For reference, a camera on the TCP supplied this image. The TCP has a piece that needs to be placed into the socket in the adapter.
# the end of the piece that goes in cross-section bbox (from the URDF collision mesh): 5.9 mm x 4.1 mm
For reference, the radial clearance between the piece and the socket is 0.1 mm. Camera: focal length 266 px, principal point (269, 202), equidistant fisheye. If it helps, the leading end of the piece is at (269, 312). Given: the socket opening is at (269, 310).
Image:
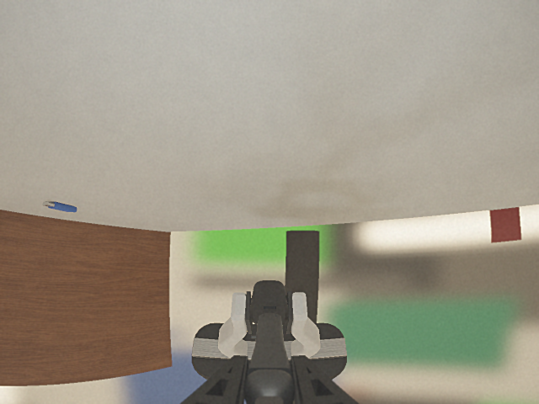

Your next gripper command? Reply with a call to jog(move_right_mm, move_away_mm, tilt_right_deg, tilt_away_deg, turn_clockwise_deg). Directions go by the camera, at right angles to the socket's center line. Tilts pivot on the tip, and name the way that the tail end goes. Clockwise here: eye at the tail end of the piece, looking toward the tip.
jog(0.0, 0.0, 0, 0, 0)
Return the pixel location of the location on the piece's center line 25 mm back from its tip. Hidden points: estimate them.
(269, 337)
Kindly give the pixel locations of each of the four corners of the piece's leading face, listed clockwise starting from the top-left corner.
(263, 308), (276, 308), (276, 316), (263, 316)
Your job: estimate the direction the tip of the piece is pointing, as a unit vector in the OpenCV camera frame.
[0.00, 0.00, 1.00]
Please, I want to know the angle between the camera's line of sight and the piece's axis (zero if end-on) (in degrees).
23.8
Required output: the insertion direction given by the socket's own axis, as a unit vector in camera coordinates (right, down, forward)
[0.00, 0.00, 1.00]
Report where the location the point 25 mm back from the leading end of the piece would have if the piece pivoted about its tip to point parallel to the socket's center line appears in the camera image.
(270, 337)
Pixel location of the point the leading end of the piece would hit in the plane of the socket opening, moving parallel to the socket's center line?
(269, 310)
